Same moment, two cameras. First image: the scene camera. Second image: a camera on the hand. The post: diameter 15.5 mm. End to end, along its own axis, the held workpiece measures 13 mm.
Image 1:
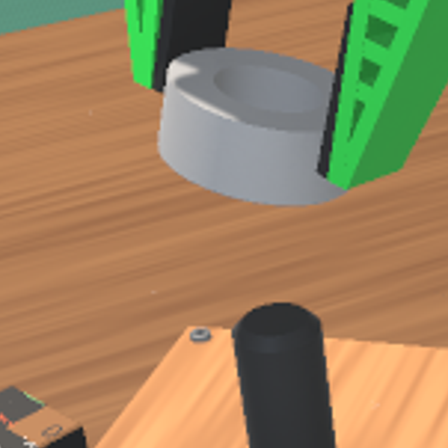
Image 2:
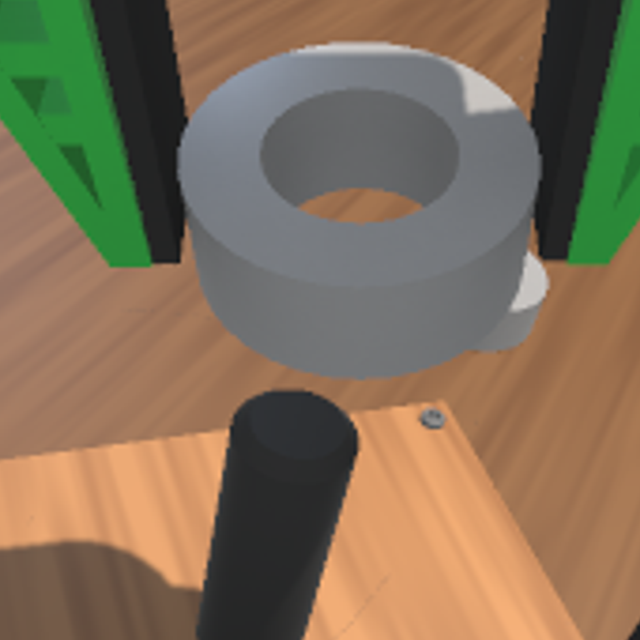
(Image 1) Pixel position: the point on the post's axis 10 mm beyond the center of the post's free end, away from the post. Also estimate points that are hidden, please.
(268, 267)
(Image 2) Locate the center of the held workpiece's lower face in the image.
(361, 250)
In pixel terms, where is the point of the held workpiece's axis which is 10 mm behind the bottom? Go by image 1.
(266, 104)
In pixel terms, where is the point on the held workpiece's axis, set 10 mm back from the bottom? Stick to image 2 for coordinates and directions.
(360, 174)
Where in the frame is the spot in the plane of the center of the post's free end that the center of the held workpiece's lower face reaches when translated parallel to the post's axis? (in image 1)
(277, 309)
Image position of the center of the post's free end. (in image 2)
(298, 422)
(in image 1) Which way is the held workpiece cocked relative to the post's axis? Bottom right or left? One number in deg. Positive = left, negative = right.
+16
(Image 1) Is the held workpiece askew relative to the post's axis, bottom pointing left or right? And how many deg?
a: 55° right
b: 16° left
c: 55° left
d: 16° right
b
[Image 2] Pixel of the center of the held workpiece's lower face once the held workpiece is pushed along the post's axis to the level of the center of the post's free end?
(313, 441)
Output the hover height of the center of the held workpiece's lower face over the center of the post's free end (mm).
28
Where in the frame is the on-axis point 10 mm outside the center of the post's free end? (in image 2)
(312, 360)
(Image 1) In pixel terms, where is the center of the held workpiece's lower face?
(257, 161)
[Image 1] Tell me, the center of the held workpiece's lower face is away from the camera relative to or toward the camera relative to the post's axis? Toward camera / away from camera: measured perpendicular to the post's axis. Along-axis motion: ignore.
away
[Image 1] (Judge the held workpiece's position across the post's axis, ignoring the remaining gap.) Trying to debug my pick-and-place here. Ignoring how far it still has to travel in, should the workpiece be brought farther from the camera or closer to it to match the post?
Closer
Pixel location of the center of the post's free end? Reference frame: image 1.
(275, 319)
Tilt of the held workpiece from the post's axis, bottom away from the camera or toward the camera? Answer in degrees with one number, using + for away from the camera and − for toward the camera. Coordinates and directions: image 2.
+12
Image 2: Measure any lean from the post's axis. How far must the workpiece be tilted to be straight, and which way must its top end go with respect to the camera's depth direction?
12 degrees, top end away from the camera
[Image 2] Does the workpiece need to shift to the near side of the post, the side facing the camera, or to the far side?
far
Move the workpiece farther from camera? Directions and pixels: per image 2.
Yes
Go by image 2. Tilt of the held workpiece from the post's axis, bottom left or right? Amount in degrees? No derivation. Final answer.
10° right
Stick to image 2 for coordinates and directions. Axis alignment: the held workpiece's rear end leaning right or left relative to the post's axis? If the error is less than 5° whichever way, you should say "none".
left
